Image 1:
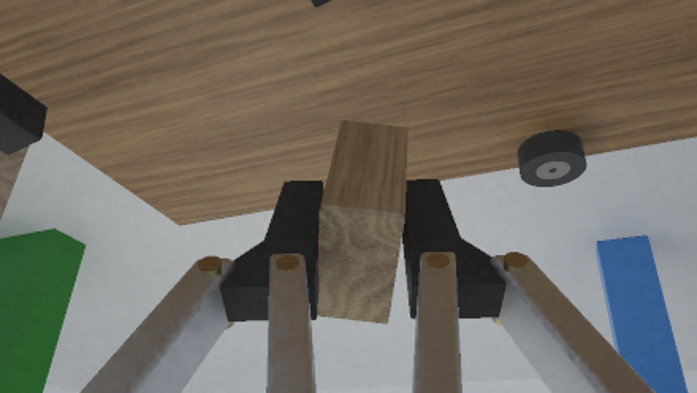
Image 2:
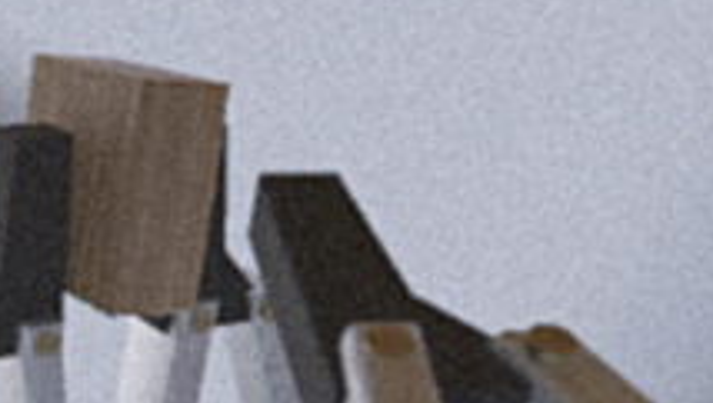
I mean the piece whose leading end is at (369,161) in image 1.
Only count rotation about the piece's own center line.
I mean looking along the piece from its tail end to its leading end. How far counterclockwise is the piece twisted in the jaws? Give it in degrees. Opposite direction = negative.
5.3
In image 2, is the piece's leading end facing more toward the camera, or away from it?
toward
